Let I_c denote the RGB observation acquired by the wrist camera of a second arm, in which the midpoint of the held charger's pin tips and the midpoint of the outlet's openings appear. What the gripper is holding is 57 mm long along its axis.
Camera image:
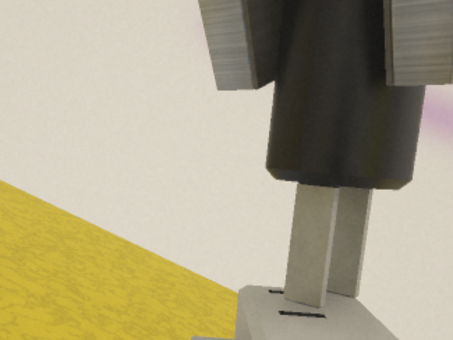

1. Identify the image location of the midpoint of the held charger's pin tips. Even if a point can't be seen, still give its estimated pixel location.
(321, 298)
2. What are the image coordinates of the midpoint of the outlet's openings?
(294, 302)
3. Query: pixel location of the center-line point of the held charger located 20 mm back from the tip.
(337, 177)
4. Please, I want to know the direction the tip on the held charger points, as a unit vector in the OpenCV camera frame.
[-0.09, 0.99, 0.14]
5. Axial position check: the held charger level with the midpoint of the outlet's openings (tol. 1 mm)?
Yes
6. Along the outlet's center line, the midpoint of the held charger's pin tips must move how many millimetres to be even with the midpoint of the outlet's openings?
0.4 mm
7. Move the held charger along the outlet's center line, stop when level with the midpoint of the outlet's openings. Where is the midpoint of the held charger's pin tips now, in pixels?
(321, 301)
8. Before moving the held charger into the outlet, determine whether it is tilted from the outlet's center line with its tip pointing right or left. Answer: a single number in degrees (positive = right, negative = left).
-1
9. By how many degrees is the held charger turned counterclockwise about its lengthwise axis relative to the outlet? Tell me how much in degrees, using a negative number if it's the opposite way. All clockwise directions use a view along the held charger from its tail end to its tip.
-39
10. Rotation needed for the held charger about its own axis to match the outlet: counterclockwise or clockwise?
Counterclockwise
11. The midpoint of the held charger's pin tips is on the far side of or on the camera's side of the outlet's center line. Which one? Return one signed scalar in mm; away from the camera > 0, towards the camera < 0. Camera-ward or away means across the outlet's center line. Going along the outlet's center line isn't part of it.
3.3
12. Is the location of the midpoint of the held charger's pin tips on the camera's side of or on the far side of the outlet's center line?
Far side
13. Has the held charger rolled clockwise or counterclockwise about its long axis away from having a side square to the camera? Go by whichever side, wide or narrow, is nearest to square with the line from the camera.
Clockwise
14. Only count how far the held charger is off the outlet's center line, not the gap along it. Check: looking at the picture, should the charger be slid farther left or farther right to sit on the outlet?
Farther left
